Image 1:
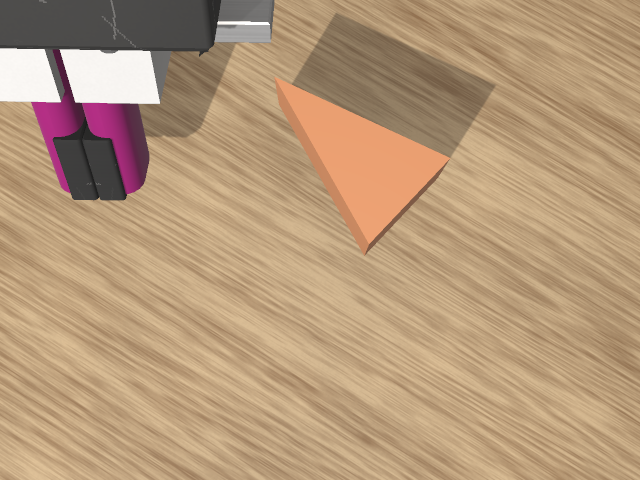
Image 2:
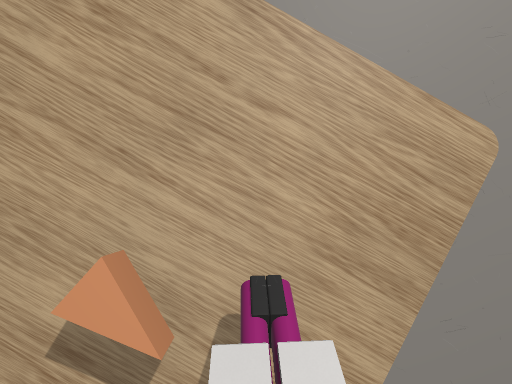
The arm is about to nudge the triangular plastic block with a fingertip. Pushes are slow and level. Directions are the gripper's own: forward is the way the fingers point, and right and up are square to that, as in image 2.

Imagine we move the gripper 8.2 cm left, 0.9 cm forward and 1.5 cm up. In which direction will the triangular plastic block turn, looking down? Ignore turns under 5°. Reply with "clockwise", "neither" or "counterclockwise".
counterclockwise

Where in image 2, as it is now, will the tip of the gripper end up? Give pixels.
(107, 262)
